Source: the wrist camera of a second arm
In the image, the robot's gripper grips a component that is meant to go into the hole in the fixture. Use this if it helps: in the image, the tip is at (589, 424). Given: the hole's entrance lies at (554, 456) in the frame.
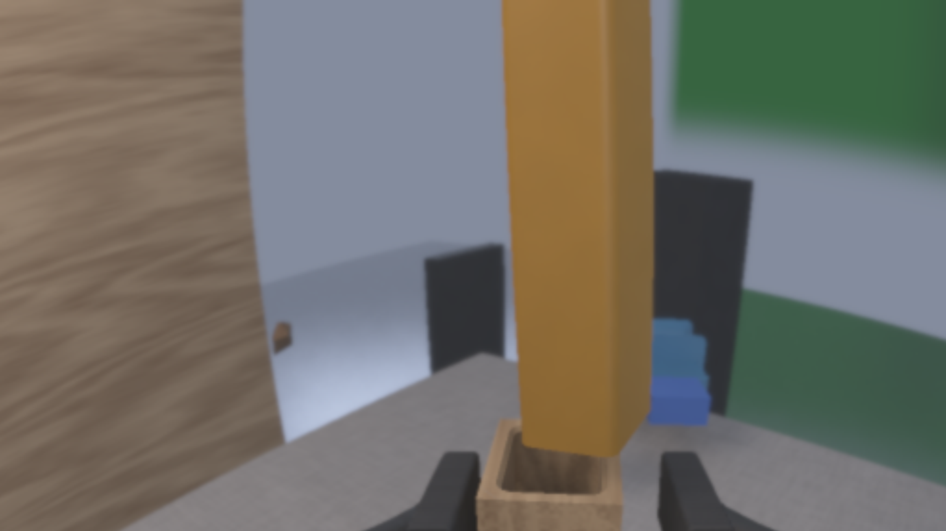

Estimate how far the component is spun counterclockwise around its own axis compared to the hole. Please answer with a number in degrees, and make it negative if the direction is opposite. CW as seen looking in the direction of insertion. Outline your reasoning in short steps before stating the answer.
Across its tip, its midline runs from (545, 418) to (636, 430)
Matched to the hole, that would run from (541, 424) to (637, 424)
So it's rolled about 19° clockwise
Answer: -19
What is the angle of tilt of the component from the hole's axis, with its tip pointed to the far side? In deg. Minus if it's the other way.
-3
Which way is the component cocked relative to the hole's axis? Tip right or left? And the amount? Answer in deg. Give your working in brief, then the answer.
Tip at (589, 424)
50 mm back along its center line: (584, 155)
If it were straight, that would be at (601, 155)
The difference has a component of 16.1 px left
At about 6.01 px/mm, that's 16.1 / 6.01 = 2.7 mm
Its back end leans asin(2.7 / 50) = 3° that way, so its tip points right
Answer: 3 degrees right
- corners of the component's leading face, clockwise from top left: (517, 445), (569, 396), (653, 406), (615, 459)
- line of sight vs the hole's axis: 62 degrees
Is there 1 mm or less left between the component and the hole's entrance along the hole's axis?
no
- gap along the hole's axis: 7.8 mm
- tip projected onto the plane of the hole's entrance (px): (588, 460)
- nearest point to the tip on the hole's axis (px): (555, 421)
